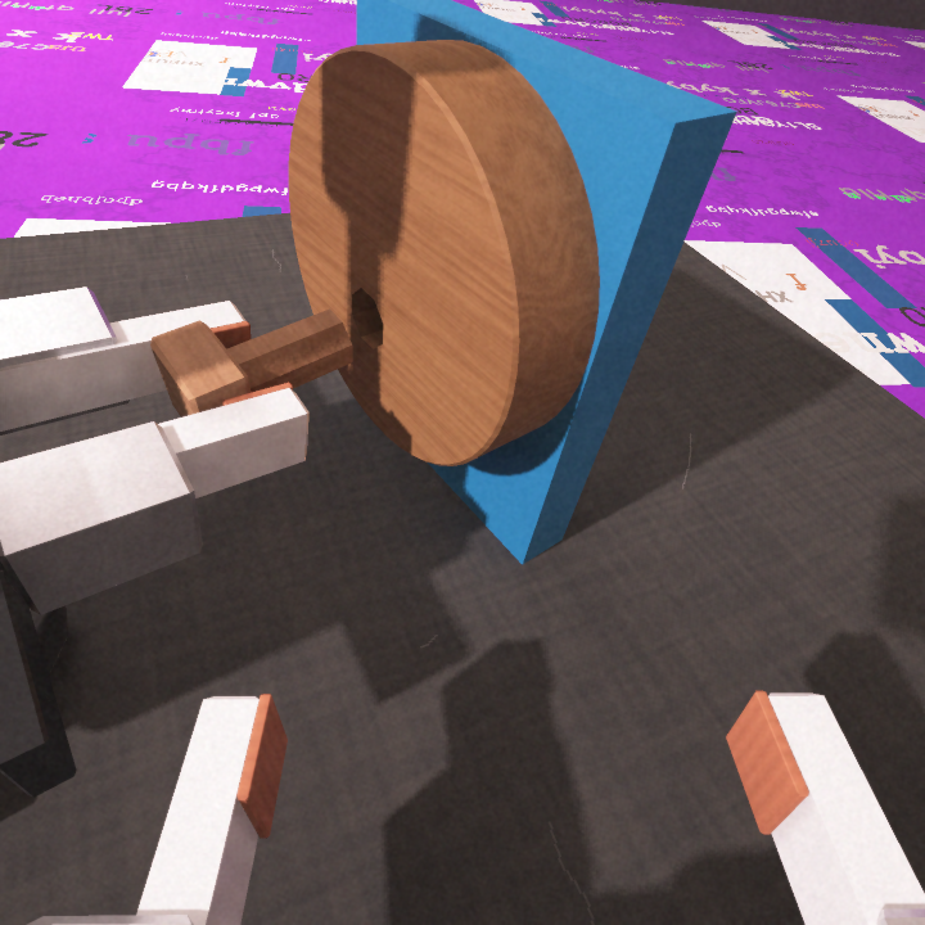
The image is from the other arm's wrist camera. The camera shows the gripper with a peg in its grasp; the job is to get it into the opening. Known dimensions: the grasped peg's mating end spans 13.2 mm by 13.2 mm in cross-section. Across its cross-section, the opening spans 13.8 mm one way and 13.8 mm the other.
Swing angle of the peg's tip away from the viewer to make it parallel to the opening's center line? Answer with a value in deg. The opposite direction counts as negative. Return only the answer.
1
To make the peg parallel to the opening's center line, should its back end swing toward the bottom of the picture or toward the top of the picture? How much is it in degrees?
Up, 4 degrees
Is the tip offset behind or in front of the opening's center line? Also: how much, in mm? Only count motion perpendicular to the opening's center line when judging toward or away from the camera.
Behind, 3 mm
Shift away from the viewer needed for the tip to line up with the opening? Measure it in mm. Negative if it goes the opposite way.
-3
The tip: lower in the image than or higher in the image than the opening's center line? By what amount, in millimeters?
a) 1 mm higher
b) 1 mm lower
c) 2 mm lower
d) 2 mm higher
c
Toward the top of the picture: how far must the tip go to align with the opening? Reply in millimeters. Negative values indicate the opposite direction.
2
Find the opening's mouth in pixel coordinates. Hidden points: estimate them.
(367, 319)
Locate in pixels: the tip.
(337, 337)
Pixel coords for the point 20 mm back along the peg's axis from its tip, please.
(259, 369)
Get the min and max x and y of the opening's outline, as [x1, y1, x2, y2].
[352, 288, 383, 348]
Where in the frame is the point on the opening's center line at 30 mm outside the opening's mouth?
(246, 357)
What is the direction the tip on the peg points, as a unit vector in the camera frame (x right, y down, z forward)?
[0.78, -0.44, 0.44]
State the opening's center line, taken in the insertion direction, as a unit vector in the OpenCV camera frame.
[0.80, -0.37, 0.48]
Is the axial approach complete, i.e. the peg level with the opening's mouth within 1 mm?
No
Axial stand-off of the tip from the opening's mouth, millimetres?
7 mm
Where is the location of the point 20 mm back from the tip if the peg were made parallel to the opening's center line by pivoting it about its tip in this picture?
(257, 363)
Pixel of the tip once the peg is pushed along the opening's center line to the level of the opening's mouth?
(364, 328)
